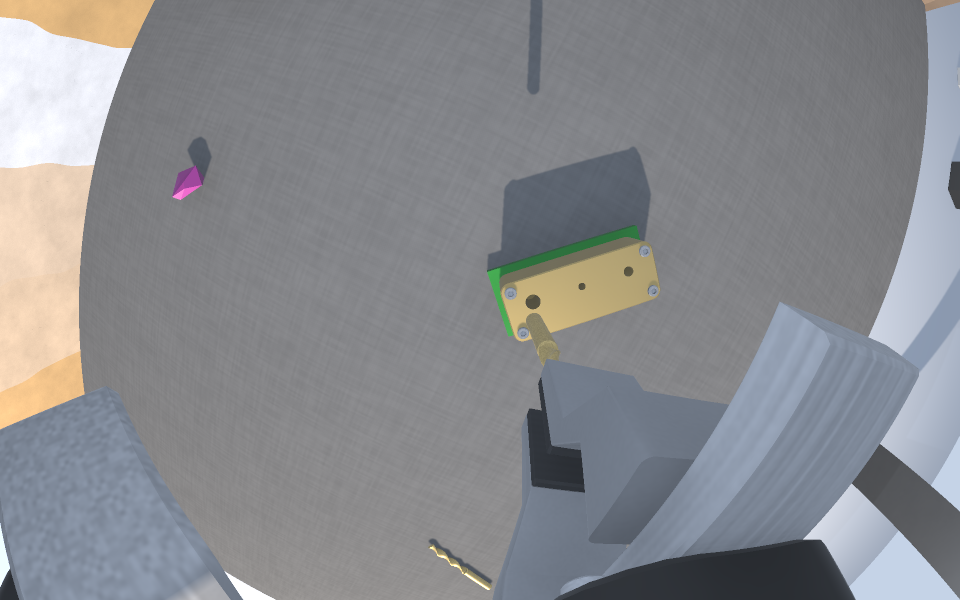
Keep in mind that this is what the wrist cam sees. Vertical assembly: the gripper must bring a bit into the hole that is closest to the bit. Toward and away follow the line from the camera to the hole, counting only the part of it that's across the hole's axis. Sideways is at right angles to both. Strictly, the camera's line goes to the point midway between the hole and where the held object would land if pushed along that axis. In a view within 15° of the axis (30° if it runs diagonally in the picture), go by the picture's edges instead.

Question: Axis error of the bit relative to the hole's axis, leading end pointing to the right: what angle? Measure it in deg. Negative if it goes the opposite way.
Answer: -1
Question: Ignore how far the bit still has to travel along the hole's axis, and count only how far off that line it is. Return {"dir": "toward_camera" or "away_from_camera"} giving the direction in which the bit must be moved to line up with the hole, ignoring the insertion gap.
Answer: {"dir": "away_from_camera"}
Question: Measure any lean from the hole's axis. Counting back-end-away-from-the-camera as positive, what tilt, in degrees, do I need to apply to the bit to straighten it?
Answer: 2 degrees
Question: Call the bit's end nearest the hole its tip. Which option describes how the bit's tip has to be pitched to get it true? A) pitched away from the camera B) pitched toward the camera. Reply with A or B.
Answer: B
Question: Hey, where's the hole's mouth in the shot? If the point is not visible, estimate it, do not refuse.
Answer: (533, 301)
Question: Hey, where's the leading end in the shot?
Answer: (533, 320)
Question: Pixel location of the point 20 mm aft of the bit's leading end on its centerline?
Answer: (539, 333)
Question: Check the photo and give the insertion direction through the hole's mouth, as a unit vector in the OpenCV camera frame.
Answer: [0.03, -0.24, 0.97]
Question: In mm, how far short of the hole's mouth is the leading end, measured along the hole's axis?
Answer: 40 mm
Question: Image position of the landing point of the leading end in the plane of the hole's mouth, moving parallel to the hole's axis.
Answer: (525, 298)
